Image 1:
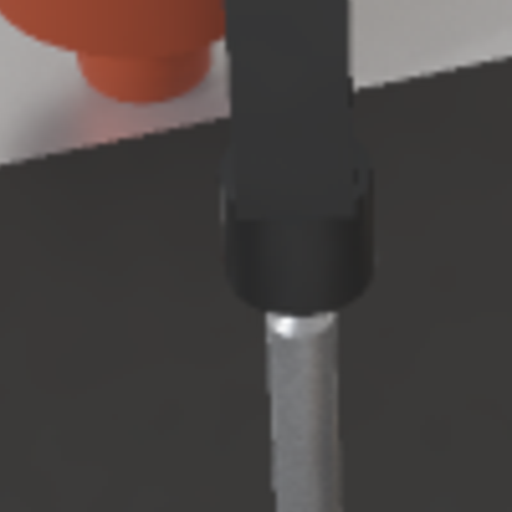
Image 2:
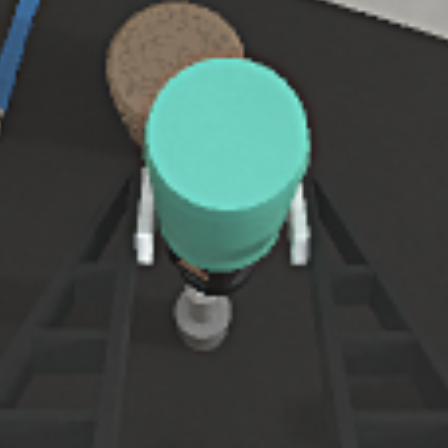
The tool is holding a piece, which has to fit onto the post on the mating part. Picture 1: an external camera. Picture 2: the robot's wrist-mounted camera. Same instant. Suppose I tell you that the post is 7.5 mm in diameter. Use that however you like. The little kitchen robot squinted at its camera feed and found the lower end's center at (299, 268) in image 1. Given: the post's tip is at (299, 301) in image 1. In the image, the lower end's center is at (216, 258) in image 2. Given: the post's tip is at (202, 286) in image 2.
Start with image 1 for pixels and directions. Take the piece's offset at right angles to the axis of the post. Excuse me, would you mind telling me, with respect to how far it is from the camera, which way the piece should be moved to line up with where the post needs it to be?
Farther from the camera
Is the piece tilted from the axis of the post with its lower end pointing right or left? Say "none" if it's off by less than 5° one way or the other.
none
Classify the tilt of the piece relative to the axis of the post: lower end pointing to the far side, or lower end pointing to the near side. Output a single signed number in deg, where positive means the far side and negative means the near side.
0
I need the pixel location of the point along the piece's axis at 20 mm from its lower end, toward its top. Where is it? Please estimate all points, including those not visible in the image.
(293, 125)
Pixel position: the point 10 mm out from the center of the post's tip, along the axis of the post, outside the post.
(296, 233)
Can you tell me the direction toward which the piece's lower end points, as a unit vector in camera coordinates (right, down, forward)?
[0.00, 0.72, 0.70]
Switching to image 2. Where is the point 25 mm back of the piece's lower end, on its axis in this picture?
(218, 237)
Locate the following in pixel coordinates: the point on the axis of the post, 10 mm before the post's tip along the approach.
(202, 280)
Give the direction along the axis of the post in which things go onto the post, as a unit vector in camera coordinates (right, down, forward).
[-0.03, 0.24, 0.97]
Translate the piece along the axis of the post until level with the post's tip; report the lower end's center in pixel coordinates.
(215, 265)
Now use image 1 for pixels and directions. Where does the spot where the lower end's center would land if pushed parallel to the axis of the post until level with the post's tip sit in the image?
(302, 335)
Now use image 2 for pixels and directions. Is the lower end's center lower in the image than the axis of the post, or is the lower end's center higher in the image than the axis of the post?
Higher
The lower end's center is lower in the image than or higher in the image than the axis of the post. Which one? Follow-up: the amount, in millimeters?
4.6 mm higher
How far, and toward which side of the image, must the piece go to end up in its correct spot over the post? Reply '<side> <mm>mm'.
left 2.8mm
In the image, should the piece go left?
Yes
